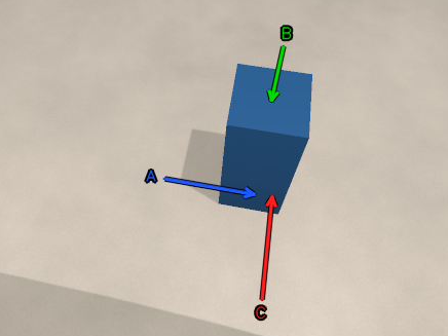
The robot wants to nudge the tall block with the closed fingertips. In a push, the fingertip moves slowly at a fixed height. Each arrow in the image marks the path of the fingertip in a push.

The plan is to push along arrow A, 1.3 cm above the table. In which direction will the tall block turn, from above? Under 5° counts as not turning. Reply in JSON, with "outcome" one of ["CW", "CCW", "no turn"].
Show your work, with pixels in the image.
The push goes from [165, 178] to [253, 194].
In the image, it goes mostly right.
The center of mass is at [259, 146]. Projected to the push's height, it's at [254, 170].
The push's line passes below the center of mass.
Pushing right, below the center of mass, turns it counterclockwise.
Answer: {"outcome": "CCW"}
